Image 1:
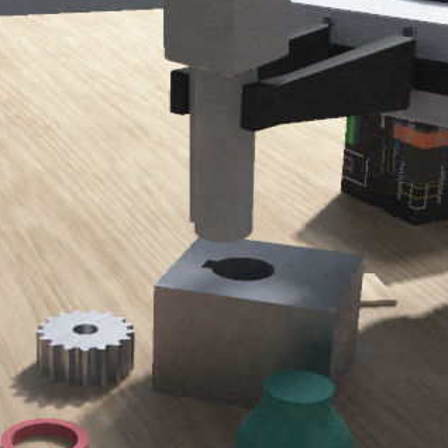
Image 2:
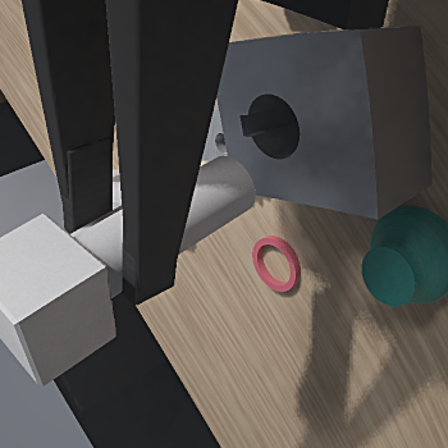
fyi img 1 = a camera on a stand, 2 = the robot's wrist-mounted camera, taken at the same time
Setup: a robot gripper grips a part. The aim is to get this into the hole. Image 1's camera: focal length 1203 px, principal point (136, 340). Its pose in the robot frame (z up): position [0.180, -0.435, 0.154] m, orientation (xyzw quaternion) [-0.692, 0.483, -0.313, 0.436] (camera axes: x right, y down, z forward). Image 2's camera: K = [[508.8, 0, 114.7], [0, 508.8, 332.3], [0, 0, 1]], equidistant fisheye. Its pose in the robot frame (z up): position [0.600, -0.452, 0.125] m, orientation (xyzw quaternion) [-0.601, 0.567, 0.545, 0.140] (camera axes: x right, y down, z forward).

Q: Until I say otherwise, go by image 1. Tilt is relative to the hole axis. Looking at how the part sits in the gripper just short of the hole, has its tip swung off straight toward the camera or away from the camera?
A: Its tip has swung 6° away from the camera.

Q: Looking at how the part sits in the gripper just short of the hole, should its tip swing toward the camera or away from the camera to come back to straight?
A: Its tip should swing 6° toward the camera.

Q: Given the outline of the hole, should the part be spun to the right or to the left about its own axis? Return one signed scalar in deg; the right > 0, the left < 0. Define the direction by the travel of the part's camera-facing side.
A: 23

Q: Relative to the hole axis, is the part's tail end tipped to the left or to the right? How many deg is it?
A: 1 degree left

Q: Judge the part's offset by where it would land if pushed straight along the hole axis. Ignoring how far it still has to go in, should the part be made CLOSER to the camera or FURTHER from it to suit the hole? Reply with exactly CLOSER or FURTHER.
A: FURTHER

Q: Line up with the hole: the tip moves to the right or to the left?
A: Right
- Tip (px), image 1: (223, 229)
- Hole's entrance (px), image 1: (243, 268)
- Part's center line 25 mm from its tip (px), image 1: (224, 160)
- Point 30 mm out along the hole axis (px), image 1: (247, 188)
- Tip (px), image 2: (232, 184)
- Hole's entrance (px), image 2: (272, 126)
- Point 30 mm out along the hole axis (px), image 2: (208, 148)
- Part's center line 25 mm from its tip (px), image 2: (175, 217)
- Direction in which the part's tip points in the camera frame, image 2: [0.78, -0.54, 0.31]
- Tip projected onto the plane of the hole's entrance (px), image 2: (270, 168)
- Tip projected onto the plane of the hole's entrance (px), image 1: (220, 282)
